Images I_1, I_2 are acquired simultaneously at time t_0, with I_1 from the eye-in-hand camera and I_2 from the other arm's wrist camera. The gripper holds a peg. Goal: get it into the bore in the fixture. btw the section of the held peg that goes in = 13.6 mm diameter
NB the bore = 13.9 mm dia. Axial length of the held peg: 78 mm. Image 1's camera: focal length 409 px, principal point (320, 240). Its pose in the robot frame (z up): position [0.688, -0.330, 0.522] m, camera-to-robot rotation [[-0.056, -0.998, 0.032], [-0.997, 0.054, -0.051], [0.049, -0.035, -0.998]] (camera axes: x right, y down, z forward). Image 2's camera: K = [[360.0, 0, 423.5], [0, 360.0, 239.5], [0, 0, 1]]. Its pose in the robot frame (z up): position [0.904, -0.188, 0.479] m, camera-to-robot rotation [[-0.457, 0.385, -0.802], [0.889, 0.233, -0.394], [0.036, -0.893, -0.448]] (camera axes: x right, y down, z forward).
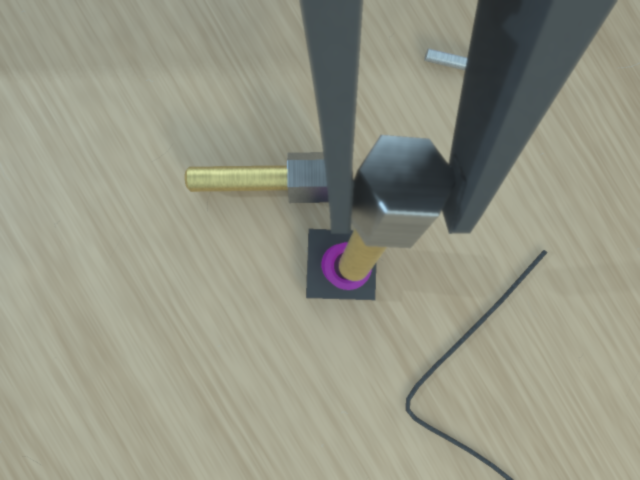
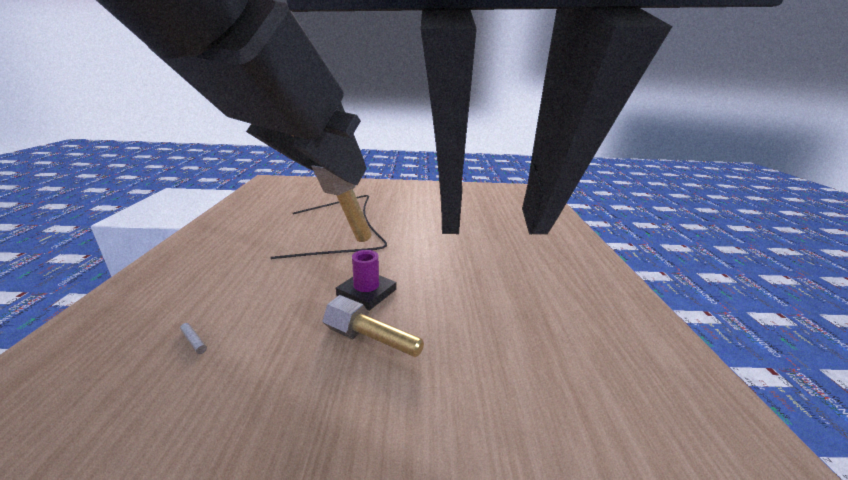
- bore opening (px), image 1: (348, 266)
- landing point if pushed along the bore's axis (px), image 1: (348, 266)
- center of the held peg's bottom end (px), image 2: (364, 237)
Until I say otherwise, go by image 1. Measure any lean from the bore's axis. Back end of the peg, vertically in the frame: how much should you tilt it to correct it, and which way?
21°, down
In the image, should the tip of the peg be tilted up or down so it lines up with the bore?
up
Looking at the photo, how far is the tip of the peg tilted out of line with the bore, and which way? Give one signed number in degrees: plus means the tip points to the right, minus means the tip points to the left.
-4°
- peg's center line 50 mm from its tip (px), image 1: (382, 218)
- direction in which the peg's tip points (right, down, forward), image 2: [0.20, 0.72, 0.66]
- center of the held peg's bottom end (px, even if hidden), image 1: (353, 267)
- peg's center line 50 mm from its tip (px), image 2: (343, 189)
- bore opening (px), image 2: (365, 256)
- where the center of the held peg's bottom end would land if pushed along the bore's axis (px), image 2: (365, 256)
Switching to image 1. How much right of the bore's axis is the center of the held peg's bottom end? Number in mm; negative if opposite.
0.1
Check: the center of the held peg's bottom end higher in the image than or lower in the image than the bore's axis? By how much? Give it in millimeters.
lower, 0.1 mm
